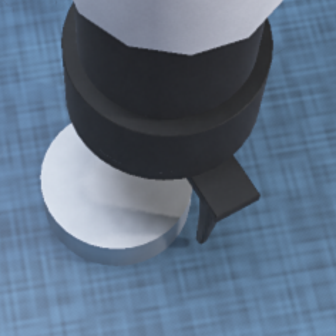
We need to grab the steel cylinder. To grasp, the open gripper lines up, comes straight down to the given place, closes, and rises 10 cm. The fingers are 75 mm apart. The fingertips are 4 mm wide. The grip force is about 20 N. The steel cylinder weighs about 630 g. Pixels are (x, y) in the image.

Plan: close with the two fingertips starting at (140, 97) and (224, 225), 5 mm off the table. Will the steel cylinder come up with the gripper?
No
